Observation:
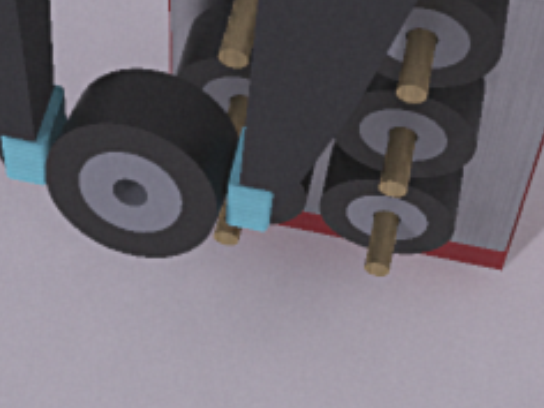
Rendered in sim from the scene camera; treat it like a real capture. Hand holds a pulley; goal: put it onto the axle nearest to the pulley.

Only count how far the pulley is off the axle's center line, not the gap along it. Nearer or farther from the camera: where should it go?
nearer
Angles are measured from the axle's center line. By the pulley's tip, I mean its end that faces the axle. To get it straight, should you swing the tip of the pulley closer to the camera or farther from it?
closer
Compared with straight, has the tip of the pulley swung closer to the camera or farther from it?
farther
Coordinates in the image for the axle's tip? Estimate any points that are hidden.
[233, 58]
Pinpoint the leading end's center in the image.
[158, 133]
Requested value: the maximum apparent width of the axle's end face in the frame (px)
30 px
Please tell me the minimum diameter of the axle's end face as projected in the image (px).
17 px
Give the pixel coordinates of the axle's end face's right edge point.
[247, 63]
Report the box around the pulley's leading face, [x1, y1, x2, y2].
[77, 66, 241, 197]
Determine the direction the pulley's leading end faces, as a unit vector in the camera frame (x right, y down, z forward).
[0.21, -0.54, 0.81]
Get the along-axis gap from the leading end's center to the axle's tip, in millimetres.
23 mm
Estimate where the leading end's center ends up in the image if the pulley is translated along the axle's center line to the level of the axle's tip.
[184, 52]
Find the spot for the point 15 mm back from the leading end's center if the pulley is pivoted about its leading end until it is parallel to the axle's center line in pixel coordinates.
[140, 191]
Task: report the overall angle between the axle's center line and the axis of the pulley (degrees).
14°
